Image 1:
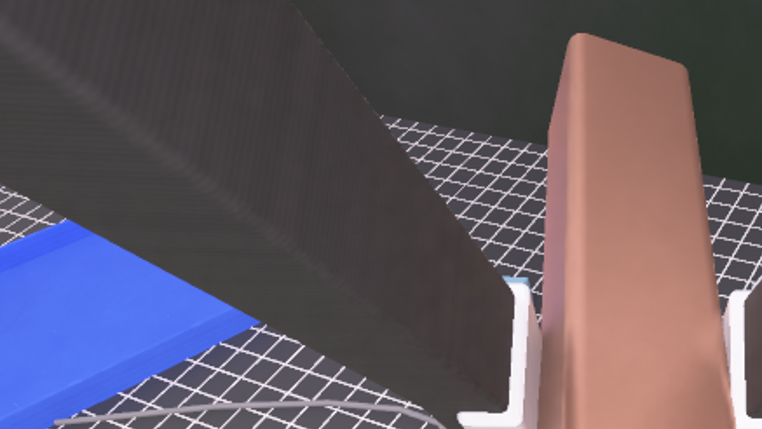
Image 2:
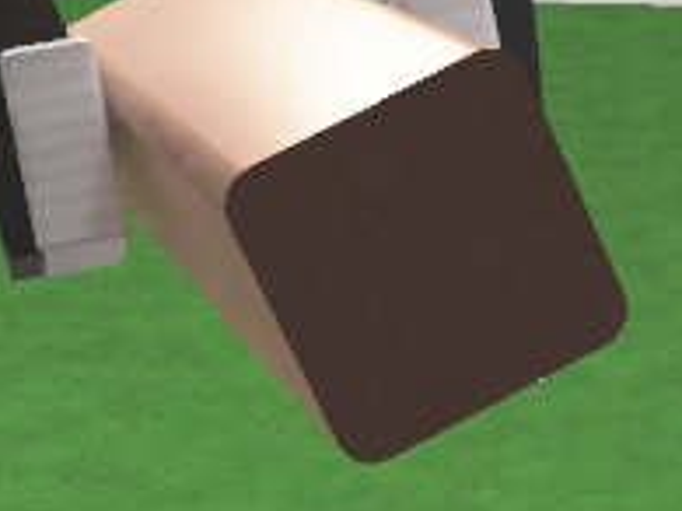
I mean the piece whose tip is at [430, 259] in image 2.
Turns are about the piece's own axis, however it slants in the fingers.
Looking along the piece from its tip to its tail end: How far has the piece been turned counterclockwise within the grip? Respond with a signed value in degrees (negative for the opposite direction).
16
